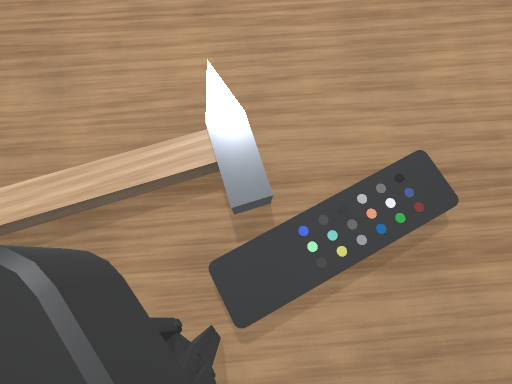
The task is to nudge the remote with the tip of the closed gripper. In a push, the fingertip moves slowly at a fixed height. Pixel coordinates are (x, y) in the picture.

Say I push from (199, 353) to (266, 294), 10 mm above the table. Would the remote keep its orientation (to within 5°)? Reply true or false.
true
